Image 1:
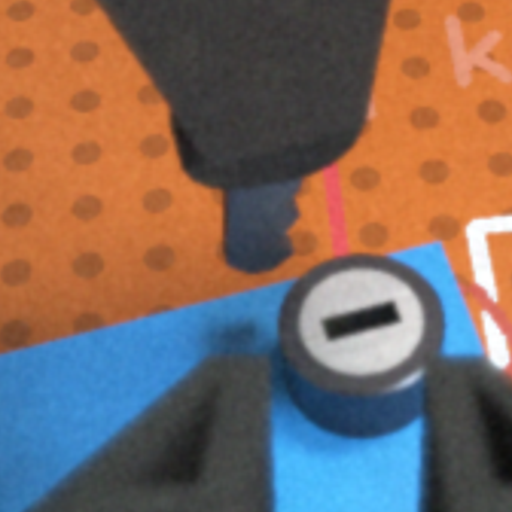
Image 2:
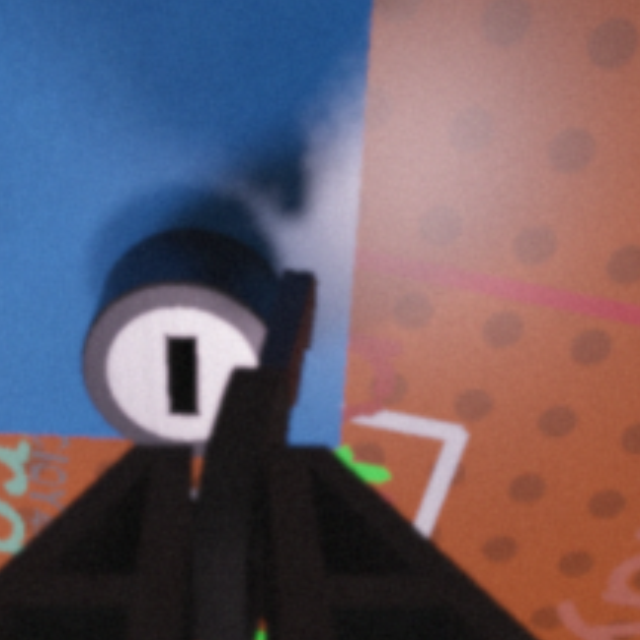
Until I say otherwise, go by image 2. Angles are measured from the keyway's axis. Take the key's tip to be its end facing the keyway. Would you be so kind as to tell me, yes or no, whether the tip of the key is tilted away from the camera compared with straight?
No
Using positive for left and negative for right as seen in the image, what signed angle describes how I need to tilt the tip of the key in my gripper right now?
5°
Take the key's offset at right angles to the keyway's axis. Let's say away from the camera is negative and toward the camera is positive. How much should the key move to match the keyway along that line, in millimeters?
-11 mm
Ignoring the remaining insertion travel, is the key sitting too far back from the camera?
No.
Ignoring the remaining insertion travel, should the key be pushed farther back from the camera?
Yes.
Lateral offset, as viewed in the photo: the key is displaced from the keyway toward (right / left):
Right
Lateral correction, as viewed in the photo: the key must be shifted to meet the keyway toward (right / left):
Left
